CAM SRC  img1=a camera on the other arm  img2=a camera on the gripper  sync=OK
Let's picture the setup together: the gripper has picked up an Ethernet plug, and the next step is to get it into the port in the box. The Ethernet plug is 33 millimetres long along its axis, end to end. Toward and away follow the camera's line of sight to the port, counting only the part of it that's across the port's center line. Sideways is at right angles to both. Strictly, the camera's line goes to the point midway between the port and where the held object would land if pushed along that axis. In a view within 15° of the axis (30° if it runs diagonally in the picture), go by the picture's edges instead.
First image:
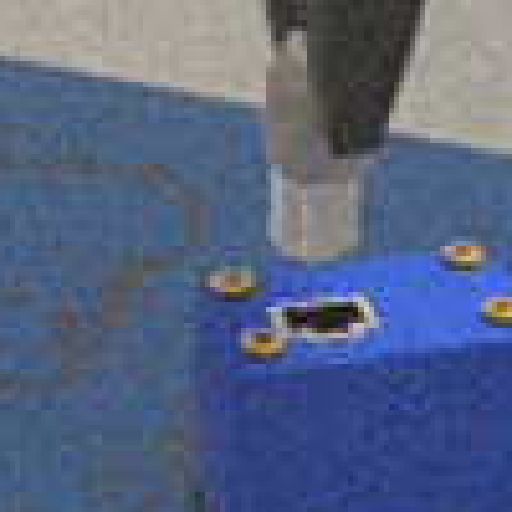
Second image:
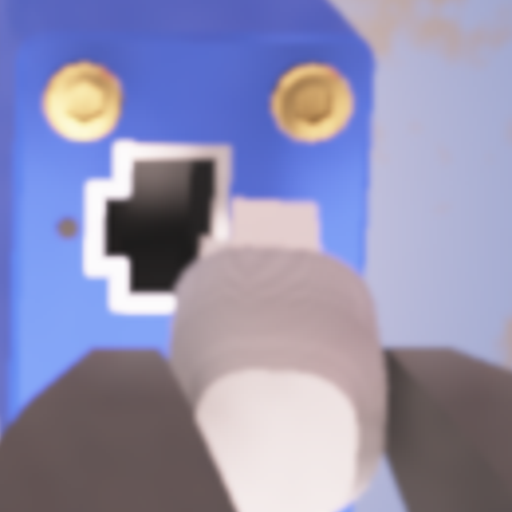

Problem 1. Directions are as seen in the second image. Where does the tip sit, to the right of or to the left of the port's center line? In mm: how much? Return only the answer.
6.1 mm right

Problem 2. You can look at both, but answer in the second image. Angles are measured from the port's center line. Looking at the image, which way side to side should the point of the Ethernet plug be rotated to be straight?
Left

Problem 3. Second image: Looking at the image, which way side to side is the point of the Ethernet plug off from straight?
Right

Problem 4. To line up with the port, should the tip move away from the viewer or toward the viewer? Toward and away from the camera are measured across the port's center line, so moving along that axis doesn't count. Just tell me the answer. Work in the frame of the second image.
Toward

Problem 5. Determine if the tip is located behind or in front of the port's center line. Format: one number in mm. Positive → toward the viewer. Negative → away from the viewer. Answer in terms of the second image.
-3.1
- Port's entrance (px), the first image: [322, 315]
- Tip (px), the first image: [312, 240]
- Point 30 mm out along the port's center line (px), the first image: [323, 130]
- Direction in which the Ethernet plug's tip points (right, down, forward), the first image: [-0.05, 0.79, 0.61]
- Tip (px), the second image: [271, 269]
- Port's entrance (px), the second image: [170, 228]
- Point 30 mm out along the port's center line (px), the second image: [225, 367]
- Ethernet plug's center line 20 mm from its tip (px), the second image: [273, 367]
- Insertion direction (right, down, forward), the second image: [0.00, -0.20, 0.98]
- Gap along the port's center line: 9.2 mm
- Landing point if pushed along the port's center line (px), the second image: [252, 231]
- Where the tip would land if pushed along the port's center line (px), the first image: [312, 294]
